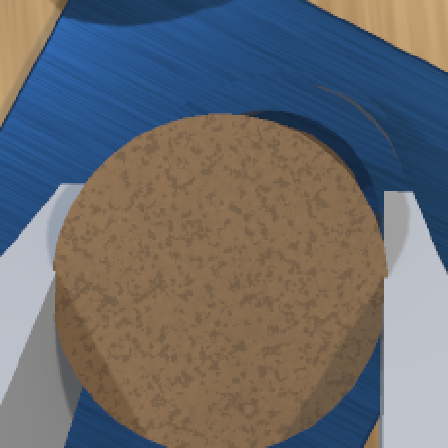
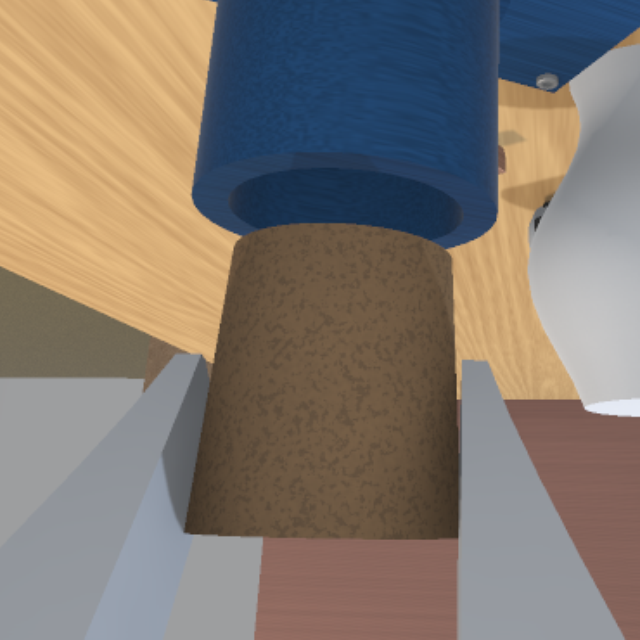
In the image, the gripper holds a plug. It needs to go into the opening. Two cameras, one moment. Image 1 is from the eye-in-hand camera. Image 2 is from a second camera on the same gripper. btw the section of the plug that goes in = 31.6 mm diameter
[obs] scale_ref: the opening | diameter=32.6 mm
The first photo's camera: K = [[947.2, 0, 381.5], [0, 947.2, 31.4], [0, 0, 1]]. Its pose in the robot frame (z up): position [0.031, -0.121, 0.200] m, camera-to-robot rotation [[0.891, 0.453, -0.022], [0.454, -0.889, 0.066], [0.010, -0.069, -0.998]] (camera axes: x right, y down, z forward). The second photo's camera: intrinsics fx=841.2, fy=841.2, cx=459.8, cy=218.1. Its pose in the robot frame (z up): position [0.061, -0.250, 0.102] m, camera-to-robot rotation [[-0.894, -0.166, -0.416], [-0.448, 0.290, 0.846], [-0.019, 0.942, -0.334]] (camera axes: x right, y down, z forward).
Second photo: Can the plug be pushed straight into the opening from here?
Yes. It's lined up and straight, so guide it straight in.
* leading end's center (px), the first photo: [261, 231]
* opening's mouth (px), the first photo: [267, 223]
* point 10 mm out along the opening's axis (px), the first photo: [258, 233]
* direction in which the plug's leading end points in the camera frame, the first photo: [-0.01, 0.07, 1.00]
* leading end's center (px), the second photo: [344, 258]
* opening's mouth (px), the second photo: [347, 213]
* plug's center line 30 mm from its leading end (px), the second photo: [328, 487]
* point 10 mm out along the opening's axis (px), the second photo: [342, 282]
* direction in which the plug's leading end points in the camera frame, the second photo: [0.02, -0.94, 0.33]
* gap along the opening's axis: 6.7 mm
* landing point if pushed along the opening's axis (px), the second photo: [347, 212]
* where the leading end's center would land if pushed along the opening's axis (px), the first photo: [266, 225]
